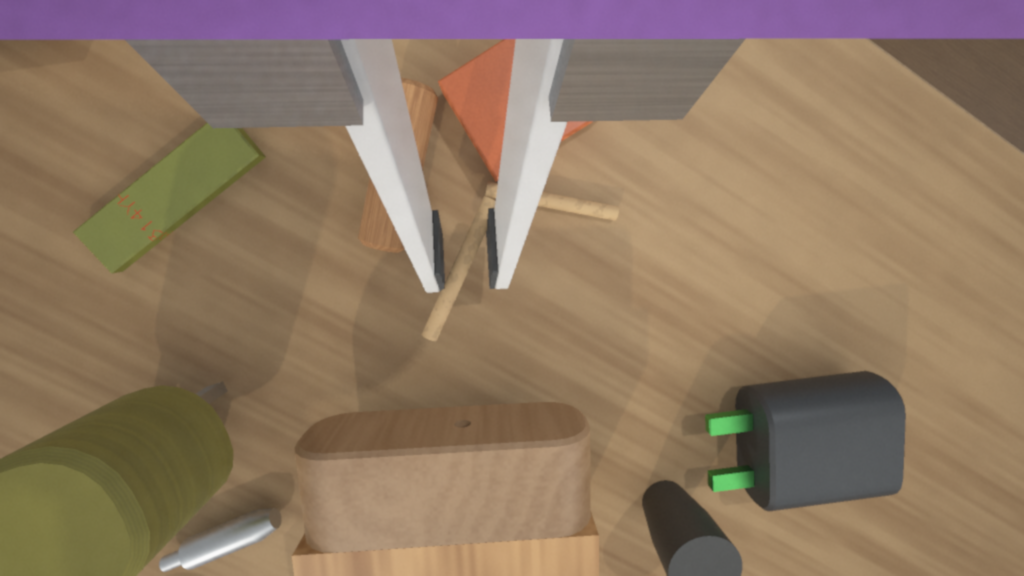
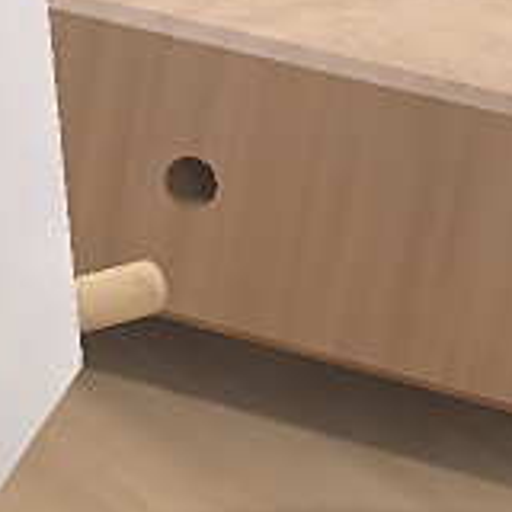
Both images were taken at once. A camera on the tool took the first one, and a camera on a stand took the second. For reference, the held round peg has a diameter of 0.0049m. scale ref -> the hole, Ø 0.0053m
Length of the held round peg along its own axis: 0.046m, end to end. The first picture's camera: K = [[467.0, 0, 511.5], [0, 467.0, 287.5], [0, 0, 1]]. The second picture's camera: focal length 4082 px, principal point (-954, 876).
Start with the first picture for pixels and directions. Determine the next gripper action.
Swing the held round peg's rear end 27° to the left, pivoting on its tip. Move the held round peg 0.0087 m to the right and 0.0006 m away from the viewer. Then slide it straight in.
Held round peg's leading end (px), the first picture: (429, 337)
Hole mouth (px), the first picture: (462, 423)
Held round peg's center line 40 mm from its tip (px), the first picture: (483, 217)
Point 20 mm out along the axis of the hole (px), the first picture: (459, 363)
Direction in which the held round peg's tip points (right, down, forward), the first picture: [-0.42, 0.90, 0.09]
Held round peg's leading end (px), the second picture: (148, 287)
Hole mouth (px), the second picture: (190, 183)
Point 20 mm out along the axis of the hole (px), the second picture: (102, 247)
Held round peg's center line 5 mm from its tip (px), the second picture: (103, 298)
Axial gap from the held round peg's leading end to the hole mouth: 0.0294 m
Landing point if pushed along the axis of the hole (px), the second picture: (277, 188)
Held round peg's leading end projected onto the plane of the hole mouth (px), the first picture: (435, 427)

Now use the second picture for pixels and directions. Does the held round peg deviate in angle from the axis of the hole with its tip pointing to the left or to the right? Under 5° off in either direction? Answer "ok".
Right

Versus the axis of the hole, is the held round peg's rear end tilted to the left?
Yes
